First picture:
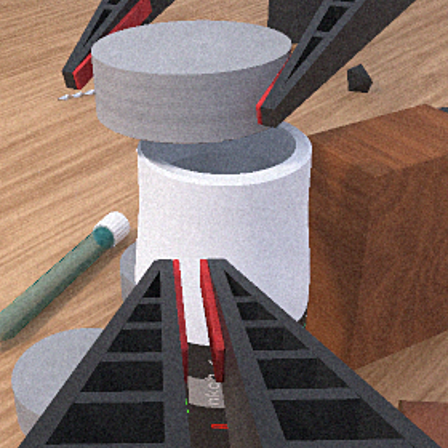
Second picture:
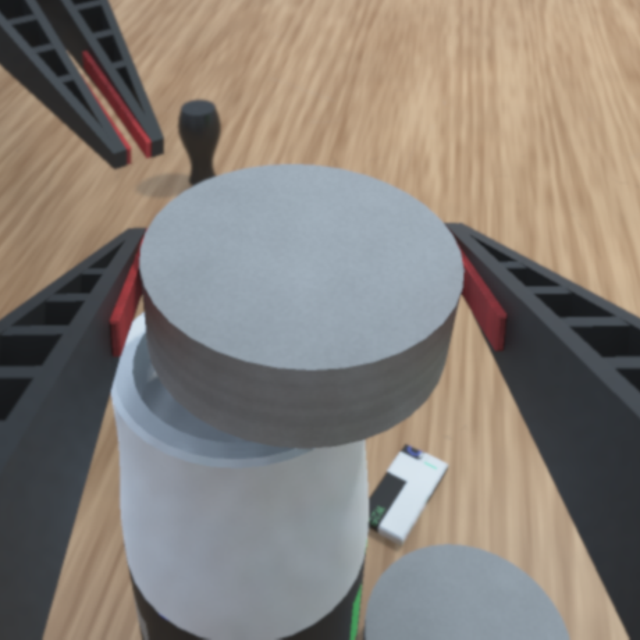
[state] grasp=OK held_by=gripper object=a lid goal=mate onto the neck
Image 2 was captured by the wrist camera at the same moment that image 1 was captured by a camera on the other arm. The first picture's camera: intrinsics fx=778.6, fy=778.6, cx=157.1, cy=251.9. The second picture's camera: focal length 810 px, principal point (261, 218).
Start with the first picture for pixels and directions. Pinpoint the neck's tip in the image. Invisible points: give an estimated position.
(223, 142)

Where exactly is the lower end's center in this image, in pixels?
(192, 107)

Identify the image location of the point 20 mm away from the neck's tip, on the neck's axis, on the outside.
(225, 71)

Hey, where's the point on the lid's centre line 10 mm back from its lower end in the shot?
(191, 72)

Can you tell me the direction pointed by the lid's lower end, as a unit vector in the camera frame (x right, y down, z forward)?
[0.04, 0.87, 0.50]

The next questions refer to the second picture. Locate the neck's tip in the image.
(239, 357)

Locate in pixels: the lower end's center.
(296, 327)

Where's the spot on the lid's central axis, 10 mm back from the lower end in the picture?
(298, 284)

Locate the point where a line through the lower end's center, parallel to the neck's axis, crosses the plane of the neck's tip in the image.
(295, 359)

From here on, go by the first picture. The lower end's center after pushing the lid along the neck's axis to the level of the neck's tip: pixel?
(192, 134)

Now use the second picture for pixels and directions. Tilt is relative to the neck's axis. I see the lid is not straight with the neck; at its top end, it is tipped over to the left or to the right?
It is tipped to the right.

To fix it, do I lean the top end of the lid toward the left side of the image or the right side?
Left side

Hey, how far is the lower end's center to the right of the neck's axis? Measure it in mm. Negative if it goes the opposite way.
10

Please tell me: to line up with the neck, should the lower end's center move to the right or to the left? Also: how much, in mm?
10 mm left

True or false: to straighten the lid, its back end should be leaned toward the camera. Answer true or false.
false

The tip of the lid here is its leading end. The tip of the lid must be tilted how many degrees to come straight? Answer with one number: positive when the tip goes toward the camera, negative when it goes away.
+1.7°

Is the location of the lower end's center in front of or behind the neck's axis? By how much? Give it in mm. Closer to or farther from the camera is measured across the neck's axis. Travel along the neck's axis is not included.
1 mm in front

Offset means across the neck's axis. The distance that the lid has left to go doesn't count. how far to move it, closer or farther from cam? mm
farther, 1 mm

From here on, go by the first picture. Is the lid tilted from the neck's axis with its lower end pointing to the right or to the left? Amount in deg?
0.8° right
